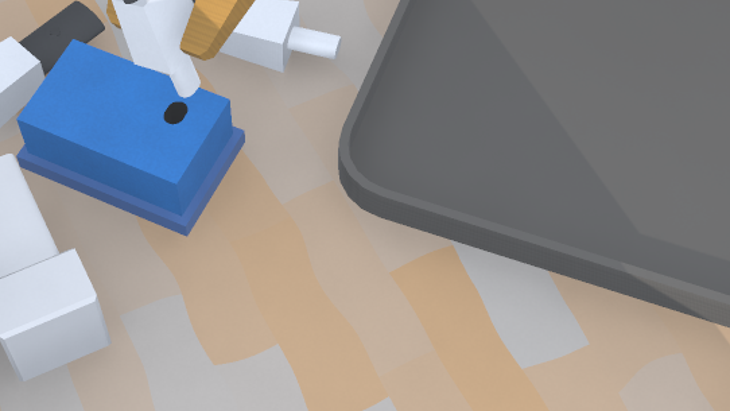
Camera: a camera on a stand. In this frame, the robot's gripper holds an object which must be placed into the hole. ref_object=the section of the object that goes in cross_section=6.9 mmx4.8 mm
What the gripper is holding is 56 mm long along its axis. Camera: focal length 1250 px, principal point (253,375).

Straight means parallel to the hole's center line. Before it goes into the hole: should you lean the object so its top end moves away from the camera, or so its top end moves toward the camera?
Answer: toward
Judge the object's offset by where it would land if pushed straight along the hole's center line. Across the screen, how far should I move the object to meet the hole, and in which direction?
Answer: 4.4 mm to the left
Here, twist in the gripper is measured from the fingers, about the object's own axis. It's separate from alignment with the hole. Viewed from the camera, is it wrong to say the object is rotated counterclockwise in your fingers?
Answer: Yes
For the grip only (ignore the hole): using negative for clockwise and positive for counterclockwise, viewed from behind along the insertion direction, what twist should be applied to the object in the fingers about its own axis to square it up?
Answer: 7°
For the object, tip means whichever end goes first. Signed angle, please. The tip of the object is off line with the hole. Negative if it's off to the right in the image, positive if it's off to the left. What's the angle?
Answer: -13°
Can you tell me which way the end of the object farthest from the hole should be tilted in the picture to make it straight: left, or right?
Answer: Right
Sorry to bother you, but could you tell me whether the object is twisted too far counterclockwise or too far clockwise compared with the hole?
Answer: Clockwise
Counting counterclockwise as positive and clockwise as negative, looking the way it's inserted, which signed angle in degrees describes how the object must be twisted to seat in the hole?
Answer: 7°
